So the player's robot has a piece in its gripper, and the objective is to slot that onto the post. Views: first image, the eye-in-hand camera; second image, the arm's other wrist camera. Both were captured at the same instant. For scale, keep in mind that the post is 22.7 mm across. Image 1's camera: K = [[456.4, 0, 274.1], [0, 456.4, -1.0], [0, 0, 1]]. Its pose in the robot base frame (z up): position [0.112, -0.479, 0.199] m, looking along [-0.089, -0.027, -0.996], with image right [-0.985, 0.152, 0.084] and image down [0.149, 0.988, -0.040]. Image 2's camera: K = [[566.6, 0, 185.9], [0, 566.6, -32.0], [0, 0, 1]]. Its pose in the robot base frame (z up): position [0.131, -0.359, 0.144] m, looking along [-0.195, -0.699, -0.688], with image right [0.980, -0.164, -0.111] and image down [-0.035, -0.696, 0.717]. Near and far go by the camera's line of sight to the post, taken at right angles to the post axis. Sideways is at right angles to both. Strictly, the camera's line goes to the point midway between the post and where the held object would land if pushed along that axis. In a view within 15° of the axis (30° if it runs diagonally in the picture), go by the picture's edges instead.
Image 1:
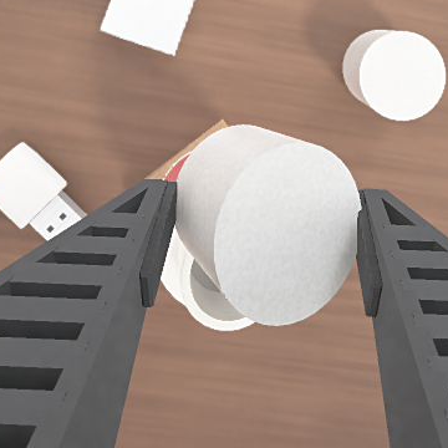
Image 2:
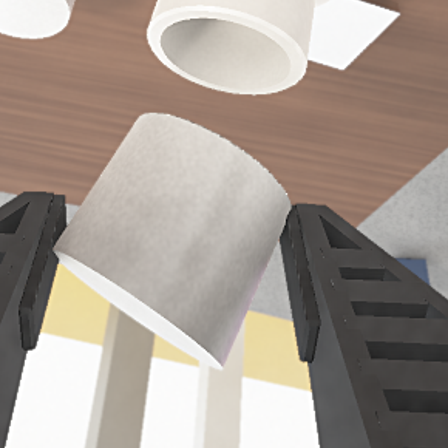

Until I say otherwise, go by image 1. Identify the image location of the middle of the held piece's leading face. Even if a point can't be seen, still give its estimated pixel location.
(238, 193)

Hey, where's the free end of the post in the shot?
(233, 273)

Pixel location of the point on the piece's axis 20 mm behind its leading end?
(287, 226)

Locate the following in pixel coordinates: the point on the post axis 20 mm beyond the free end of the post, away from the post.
(248, 324)

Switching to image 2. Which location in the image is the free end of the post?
(224, 56)

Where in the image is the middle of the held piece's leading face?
(210, 165)

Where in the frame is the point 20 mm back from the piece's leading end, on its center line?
(142, 292)

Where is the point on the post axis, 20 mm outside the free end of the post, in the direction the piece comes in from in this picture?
(189, 200)

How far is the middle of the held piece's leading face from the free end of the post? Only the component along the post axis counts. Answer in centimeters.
0.91 cm

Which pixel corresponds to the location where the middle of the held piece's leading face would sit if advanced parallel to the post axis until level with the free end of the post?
(222, 112)

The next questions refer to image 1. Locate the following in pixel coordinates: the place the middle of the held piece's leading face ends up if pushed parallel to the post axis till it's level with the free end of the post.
(232, 182)

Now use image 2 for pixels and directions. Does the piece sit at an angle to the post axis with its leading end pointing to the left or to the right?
right

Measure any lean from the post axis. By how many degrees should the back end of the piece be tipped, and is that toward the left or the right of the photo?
15°, toward the right.

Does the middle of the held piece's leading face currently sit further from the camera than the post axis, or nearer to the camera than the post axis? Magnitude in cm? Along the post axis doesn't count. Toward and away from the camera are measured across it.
further, 1.87 cm

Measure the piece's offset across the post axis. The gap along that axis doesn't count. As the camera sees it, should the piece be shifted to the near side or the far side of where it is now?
the near side

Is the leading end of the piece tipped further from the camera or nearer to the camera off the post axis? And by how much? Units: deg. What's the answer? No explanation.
0°
